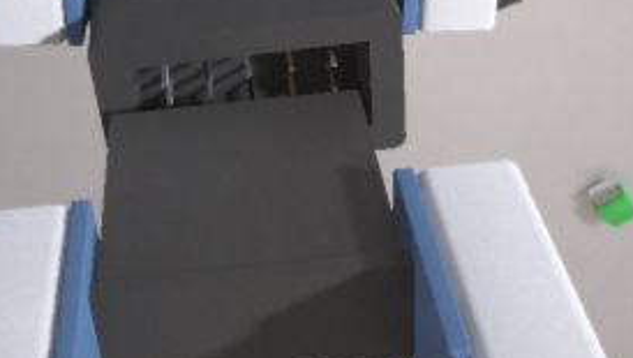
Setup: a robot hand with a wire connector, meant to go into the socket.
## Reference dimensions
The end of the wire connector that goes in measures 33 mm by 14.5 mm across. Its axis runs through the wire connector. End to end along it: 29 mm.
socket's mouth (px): (252, 98)
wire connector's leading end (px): (238, 142)
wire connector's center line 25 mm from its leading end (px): (253, 298)
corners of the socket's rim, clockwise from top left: (125, 70), (369, 40), (373, 126), (141, 153)
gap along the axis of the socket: 5.7 mm
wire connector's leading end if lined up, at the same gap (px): (255, 126)
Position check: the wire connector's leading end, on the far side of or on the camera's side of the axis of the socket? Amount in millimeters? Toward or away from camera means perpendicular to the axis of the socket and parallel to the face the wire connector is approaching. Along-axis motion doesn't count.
far side, 2.5 mm
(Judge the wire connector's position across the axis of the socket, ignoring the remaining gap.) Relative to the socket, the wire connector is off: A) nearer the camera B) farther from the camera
B
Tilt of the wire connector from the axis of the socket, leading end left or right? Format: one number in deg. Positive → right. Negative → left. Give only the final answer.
0
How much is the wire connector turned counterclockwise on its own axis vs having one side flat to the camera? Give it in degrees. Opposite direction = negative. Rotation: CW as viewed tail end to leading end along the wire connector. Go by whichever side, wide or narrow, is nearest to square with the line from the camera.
0
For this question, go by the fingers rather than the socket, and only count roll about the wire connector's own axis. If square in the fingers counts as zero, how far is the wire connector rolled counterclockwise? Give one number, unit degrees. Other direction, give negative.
0
